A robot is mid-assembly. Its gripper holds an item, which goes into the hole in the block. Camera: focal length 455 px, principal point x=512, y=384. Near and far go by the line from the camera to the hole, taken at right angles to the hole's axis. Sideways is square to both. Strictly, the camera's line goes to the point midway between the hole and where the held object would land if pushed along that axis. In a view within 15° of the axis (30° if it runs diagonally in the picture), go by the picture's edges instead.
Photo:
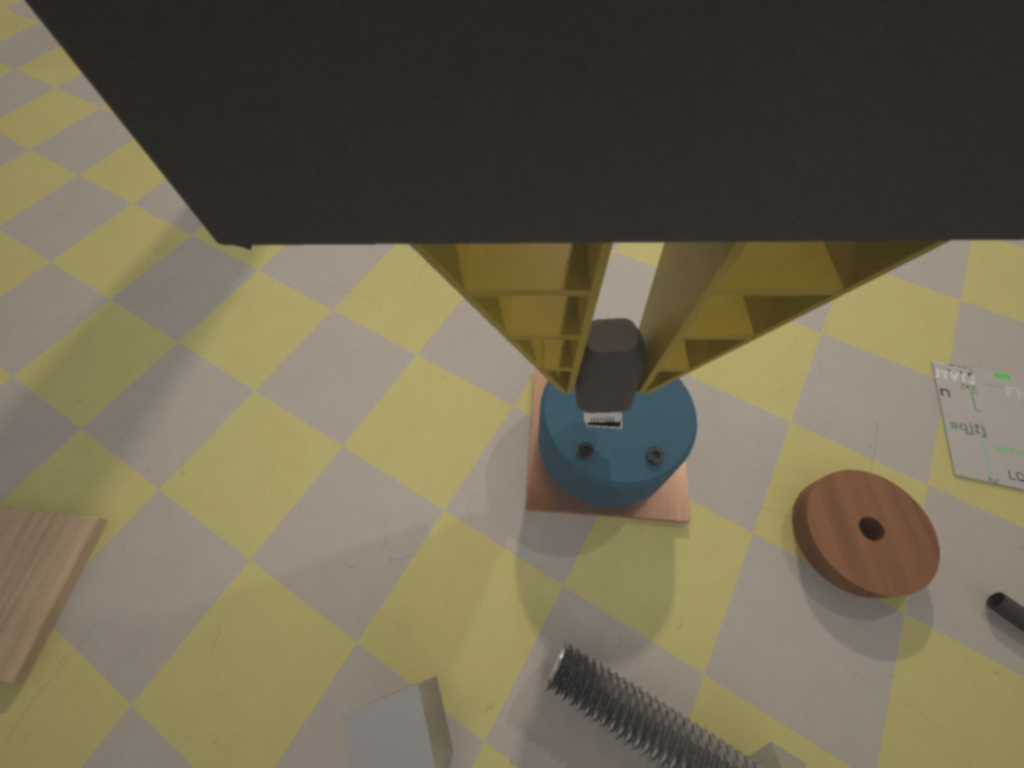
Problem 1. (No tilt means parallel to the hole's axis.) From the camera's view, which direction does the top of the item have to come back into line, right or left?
Right
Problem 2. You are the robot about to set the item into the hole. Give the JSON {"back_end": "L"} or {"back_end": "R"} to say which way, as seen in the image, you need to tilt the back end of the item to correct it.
{"back_end": "R"}
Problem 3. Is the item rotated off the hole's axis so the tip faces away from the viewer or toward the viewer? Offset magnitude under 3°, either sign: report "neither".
neither
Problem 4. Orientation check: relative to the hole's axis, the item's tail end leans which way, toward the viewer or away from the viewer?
toward
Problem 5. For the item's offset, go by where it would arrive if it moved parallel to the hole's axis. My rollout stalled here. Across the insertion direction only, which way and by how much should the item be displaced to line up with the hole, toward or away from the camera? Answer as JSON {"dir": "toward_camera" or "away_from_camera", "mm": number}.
{"dir": "away_from_camera", "mm": 3.0}
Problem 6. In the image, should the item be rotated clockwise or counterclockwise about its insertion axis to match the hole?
clockwise
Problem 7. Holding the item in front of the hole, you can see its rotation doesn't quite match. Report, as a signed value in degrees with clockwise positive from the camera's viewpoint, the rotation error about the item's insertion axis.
-3.7 degrees
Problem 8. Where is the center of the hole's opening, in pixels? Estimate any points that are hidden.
x=603, y=417
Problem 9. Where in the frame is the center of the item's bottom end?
x=601, y=413
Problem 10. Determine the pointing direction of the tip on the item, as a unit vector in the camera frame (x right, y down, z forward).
[0.12, 0.47, 0.87]
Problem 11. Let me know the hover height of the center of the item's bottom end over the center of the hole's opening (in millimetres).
8.7
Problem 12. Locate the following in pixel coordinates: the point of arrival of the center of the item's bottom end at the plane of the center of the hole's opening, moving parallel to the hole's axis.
x=597, y=423
